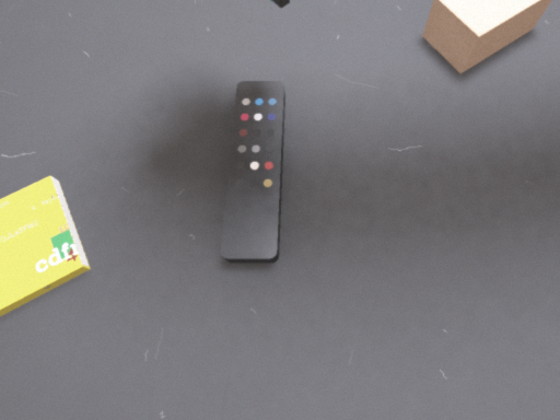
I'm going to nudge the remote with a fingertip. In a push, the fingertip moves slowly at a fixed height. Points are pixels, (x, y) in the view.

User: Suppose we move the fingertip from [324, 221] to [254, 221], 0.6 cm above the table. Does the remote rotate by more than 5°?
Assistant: Yes.
